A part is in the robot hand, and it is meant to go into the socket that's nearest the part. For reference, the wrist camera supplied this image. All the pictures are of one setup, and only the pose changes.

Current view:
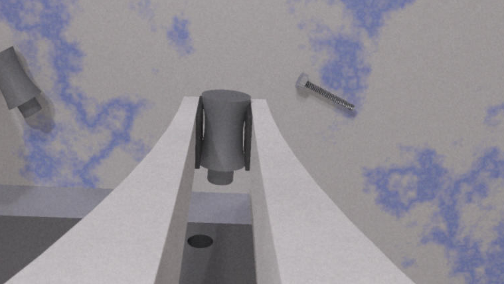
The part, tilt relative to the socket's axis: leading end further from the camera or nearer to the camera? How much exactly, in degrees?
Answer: 1.7° nearer
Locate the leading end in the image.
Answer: (220, 180)
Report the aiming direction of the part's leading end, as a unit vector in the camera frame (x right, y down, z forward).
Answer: [-0.07, 0.96, 0.29]

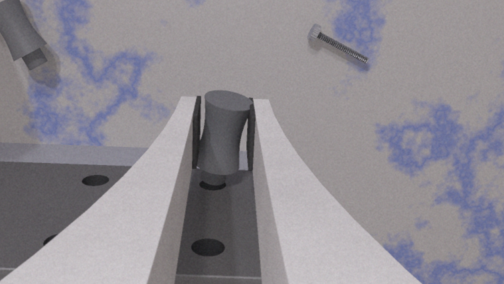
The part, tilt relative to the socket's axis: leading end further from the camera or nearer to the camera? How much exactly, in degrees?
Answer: 6.1° further
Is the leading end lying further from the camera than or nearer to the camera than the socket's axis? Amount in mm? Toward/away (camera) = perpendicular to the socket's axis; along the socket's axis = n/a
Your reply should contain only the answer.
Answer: 2 mm further
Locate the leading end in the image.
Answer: (212, 178)
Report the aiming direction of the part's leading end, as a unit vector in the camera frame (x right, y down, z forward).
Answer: [-0.18, 0.89, 0.41]

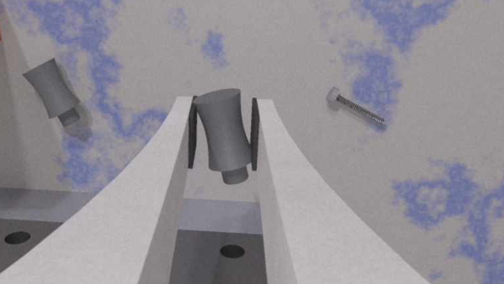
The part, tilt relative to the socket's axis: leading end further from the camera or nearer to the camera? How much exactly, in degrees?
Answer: 2.1° nearer
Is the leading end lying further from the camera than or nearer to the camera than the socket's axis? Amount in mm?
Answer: 5 mm nearer
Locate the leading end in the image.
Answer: (236, 179)
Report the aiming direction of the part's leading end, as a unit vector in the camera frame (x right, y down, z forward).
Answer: [0.22, 0.94, 0.26]

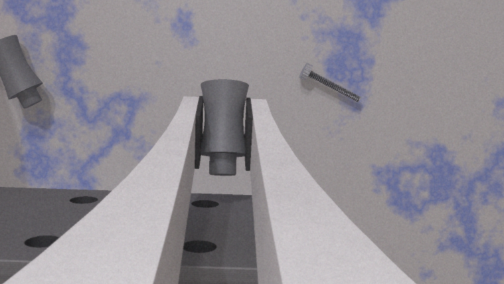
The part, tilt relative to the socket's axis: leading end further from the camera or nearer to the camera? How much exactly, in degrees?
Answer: 17.2° nearer
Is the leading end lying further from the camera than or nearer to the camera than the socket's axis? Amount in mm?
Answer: 2 mm nearer
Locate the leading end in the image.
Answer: (222, 174)
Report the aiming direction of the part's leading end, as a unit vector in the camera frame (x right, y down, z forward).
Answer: [-0.03, 0.98, -0.18]
